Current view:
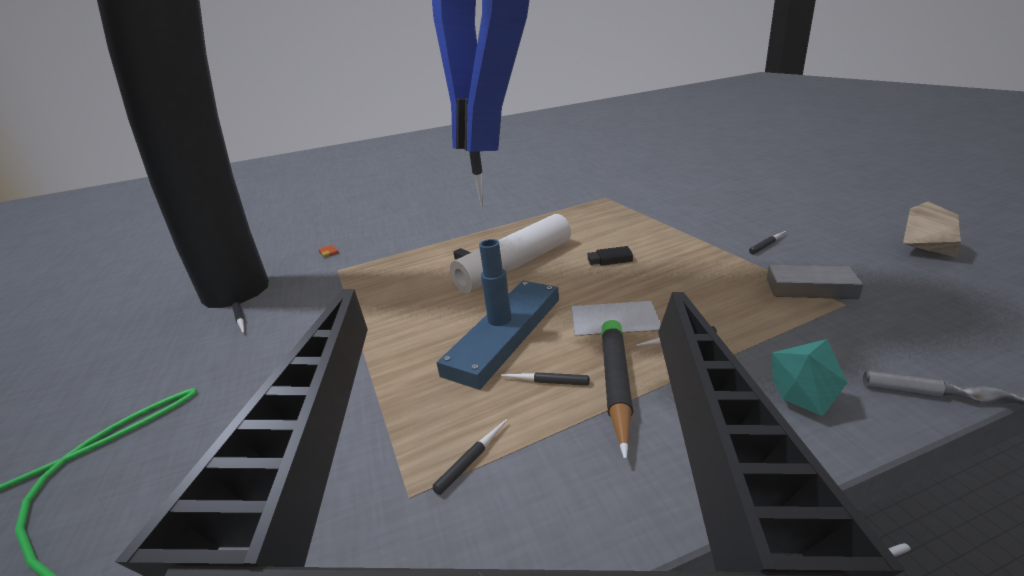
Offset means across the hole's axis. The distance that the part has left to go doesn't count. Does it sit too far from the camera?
No.

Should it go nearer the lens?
No

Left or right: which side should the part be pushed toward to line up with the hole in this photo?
right
